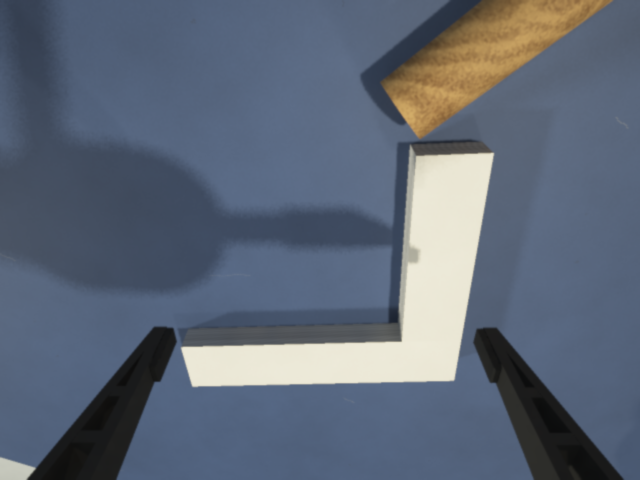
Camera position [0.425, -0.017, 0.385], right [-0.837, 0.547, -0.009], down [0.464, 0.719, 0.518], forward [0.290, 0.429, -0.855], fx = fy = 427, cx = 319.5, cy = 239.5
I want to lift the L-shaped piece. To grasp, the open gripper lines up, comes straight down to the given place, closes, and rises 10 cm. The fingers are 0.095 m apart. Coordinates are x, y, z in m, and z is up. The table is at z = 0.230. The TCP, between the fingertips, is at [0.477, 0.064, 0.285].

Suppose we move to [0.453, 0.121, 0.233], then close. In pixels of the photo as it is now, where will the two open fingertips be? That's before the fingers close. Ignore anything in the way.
[331, 312] and [537, 312]

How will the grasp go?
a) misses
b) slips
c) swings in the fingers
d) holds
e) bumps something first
d
